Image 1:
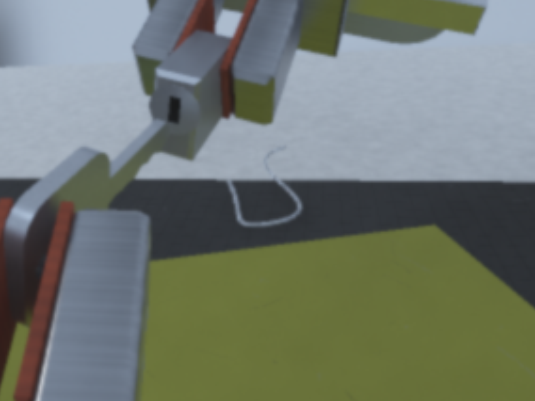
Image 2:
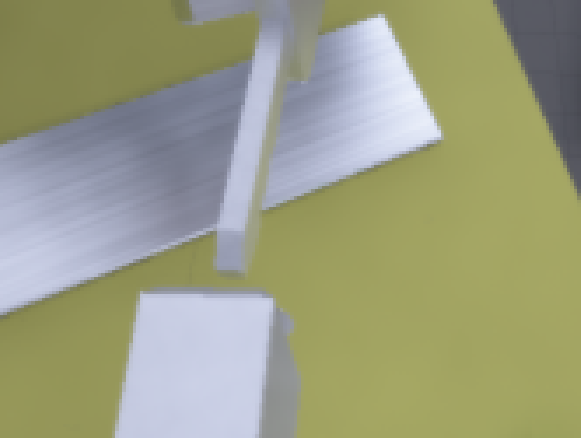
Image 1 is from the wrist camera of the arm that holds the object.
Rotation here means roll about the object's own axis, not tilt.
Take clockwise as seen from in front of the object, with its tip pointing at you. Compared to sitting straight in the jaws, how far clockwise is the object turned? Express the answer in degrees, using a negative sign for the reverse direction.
-2
